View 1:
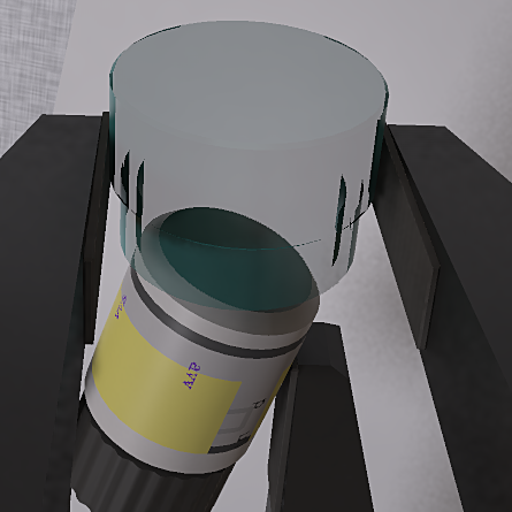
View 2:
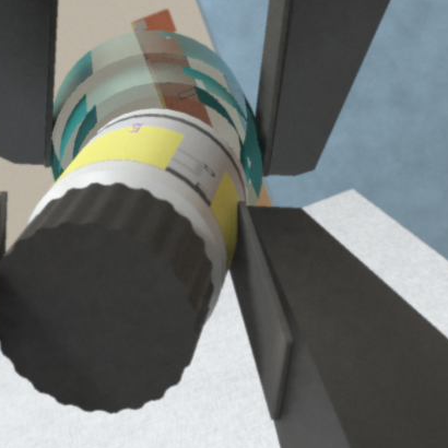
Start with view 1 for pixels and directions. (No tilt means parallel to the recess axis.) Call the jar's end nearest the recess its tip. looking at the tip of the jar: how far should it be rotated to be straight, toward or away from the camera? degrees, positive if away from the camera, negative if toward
-2°
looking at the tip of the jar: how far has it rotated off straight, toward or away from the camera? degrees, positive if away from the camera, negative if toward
+2°
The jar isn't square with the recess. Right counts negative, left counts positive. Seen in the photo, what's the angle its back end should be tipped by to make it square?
-17°
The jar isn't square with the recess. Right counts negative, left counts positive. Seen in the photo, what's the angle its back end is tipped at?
17°
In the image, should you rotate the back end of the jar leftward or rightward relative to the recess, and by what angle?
Rightward, 17°
